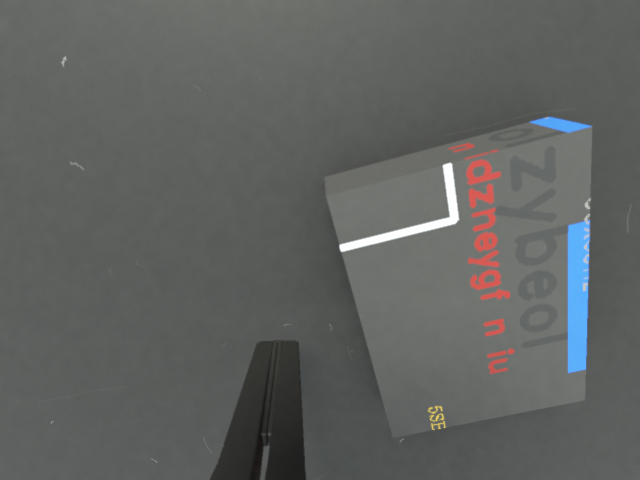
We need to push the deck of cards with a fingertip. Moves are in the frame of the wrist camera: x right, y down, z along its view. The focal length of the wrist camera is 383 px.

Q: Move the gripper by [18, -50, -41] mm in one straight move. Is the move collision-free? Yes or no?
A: Yes

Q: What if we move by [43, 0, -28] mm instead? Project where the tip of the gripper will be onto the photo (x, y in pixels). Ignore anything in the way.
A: [465, 381]

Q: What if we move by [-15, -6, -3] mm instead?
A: [222, 328]

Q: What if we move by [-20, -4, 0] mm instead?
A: [209, 329]
